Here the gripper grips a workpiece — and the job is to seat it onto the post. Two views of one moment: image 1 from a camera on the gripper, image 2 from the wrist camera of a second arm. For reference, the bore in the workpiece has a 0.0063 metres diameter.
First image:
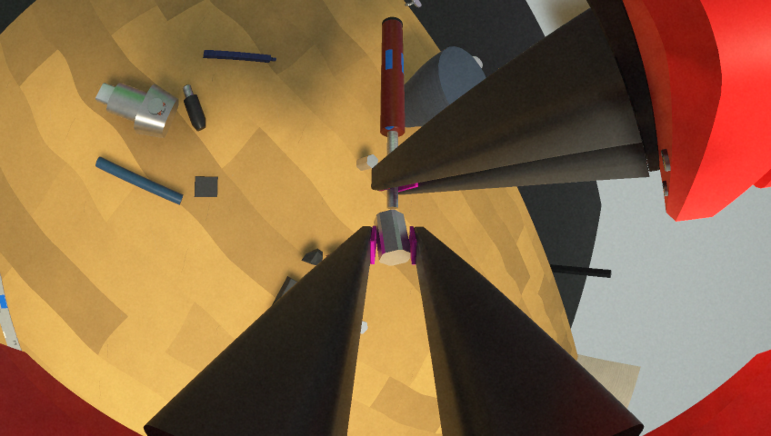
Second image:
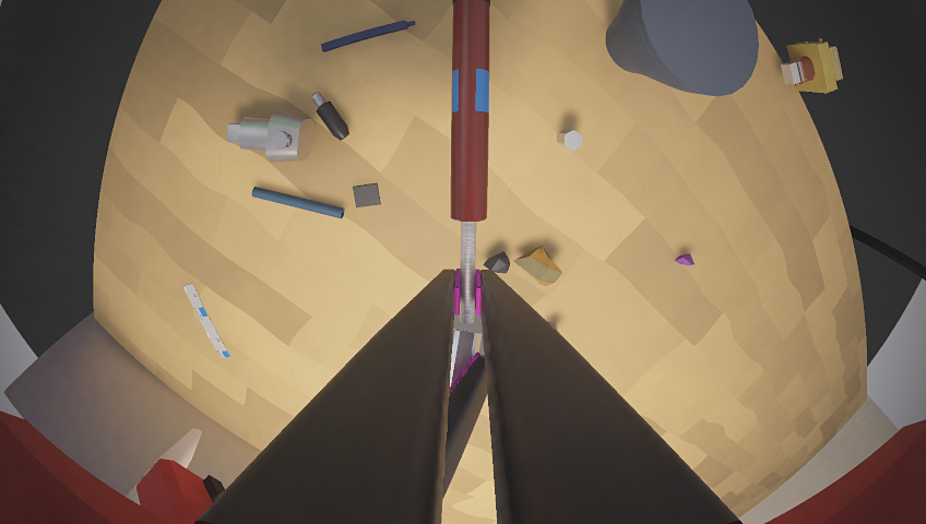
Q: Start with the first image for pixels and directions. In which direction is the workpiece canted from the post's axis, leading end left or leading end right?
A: Left
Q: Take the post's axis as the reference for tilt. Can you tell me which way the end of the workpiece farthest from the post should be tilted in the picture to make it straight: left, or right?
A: Left
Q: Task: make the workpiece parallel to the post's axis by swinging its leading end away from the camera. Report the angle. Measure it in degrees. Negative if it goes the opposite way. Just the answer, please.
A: -26
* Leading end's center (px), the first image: (388, 218)
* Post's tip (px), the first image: (392, 207)
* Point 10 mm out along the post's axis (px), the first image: (392, 227)
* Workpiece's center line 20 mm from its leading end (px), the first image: (394, 252)
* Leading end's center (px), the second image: (463, 330)
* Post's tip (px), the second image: (467, 320)
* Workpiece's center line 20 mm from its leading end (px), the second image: (455, 376)
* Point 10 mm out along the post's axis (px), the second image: (466, 341)
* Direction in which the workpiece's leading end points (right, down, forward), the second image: [0.17, -0.97, 0.17]
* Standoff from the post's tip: 5.4 mm
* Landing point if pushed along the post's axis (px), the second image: (463, 319)
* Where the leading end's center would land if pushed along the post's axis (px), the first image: (388, 208)
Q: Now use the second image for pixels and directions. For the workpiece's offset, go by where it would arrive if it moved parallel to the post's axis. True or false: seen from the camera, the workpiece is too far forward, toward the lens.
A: False
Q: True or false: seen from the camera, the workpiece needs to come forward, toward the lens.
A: True
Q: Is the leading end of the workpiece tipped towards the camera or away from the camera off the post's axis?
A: Away
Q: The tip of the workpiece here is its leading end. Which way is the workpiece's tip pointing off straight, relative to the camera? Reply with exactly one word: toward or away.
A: away
